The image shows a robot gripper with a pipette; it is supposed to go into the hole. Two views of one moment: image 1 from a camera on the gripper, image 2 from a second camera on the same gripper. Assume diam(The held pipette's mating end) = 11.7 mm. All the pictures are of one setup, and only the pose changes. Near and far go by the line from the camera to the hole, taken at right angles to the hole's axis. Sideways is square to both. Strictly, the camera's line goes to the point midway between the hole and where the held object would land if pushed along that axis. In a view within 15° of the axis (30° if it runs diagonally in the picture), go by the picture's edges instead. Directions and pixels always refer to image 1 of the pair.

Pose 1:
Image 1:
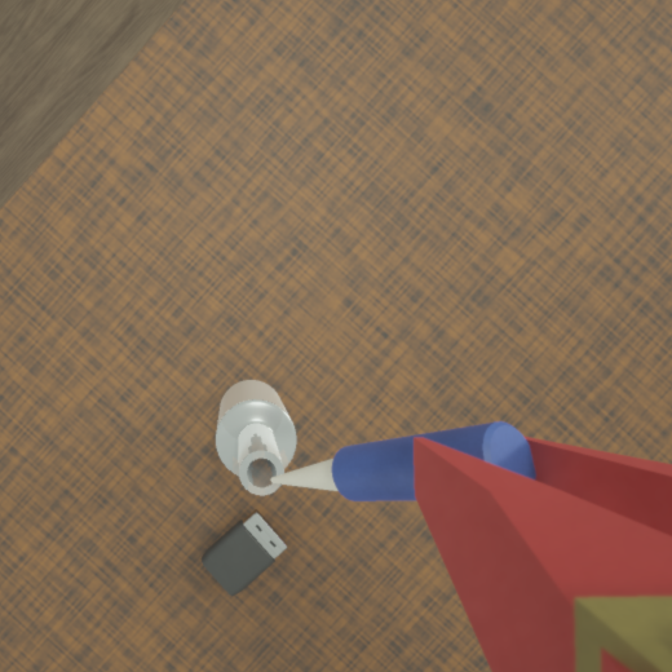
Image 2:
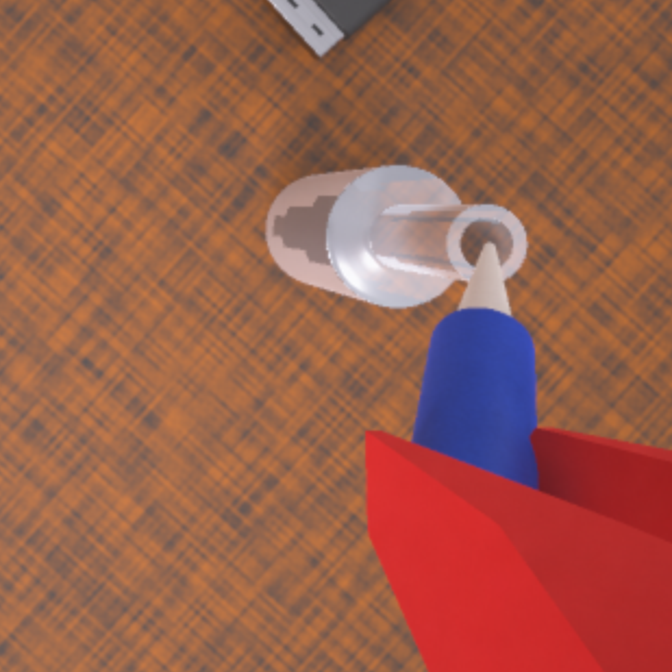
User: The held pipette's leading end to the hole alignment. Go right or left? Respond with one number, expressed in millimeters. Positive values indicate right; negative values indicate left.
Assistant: -4.1
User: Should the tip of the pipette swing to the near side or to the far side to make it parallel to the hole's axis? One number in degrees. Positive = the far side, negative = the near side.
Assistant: -16
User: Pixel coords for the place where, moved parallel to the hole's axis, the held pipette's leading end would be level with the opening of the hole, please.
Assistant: [271, 472]
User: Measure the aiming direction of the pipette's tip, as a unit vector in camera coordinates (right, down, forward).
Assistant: [-0.43, 0.33, 0.84]

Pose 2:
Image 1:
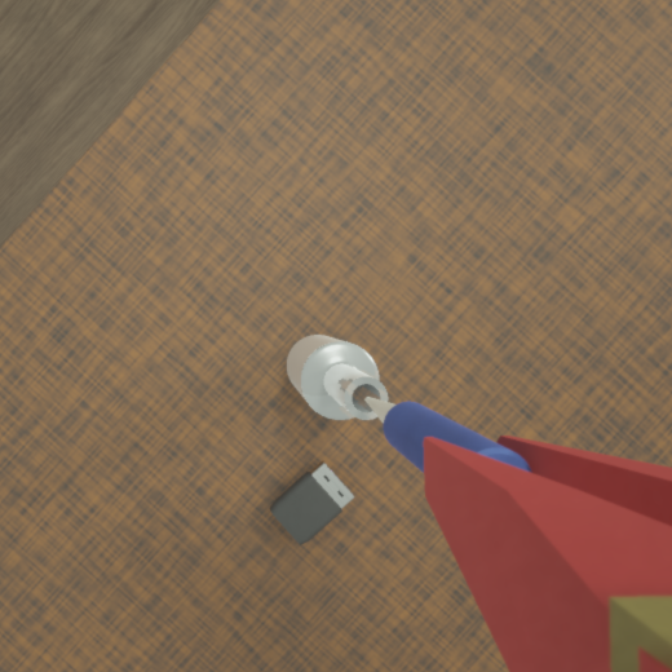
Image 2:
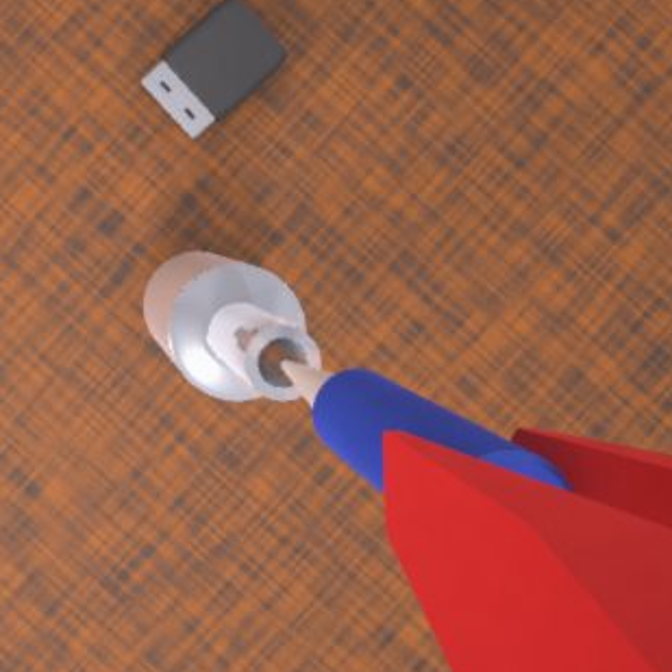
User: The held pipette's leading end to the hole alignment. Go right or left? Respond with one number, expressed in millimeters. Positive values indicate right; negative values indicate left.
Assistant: 0.0
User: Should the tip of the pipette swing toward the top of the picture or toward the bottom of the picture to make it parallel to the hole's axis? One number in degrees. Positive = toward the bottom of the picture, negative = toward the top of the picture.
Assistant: 0
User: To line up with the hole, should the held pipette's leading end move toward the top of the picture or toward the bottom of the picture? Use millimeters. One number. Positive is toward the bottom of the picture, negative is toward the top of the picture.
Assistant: 0.0
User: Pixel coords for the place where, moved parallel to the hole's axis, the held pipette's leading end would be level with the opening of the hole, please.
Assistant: [366, 398]
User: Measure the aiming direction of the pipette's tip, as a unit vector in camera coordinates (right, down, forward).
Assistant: [0.02, 0.00, 1.00]

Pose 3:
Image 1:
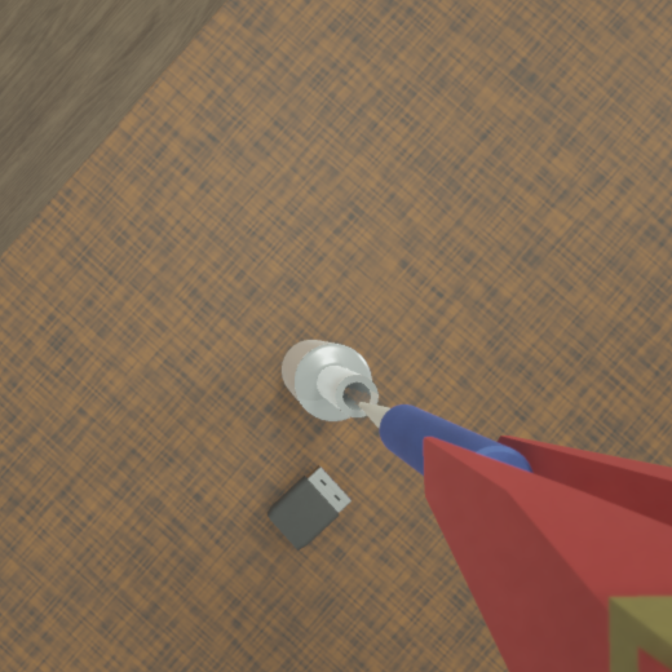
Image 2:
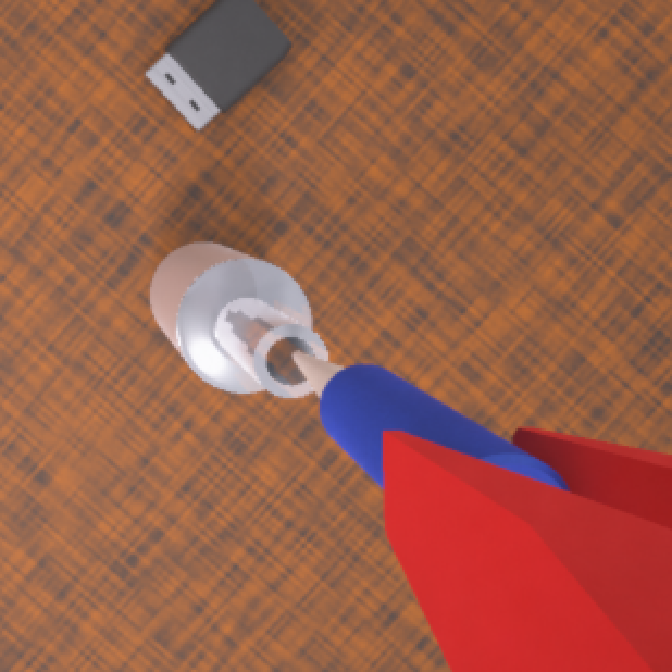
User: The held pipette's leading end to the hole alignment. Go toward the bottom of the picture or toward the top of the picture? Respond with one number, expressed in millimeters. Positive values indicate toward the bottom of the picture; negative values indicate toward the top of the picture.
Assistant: -2.1
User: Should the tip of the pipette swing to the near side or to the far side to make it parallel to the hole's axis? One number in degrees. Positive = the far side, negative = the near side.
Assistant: 2
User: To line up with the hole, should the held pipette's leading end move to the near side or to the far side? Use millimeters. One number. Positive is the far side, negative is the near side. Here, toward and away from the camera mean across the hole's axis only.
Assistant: -1.7
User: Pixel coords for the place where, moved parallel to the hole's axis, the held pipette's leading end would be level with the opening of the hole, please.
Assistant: [357, 402]
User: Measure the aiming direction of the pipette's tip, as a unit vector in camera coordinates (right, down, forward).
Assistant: [-0.01, 0.02, 1.00]
